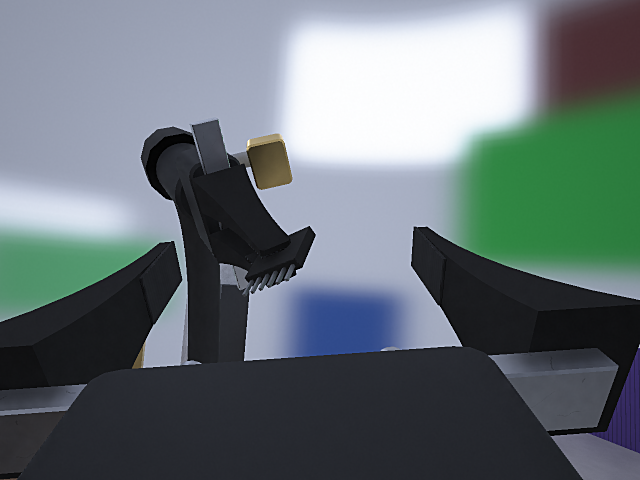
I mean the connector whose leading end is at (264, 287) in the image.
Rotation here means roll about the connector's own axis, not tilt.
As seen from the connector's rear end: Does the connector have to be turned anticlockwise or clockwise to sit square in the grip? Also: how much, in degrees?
anticlockwise, 26.5°

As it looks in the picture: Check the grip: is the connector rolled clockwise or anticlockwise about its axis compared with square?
anticlockwise

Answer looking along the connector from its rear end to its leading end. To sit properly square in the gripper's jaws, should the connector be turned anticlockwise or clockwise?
anticlockwise
